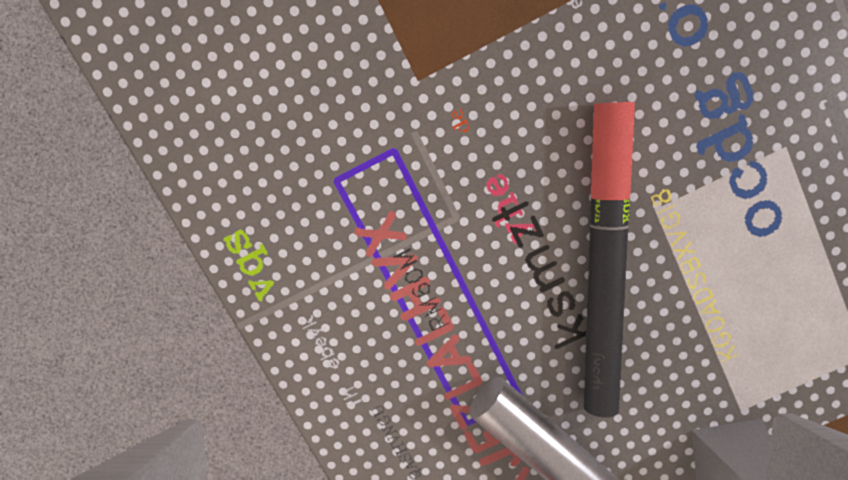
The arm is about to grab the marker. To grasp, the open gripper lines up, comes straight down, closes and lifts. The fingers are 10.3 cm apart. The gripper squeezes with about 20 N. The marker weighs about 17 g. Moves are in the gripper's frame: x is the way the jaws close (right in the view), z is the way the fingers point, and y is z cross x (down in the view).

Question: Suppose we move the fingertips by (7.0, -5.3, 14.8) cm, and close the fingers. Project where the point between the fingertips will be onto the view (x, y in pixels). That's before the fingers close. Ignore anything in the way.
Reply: (615, 139)

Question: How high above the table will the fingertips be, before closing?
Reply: 0.7 cm

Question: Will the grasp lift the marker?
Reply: Yes
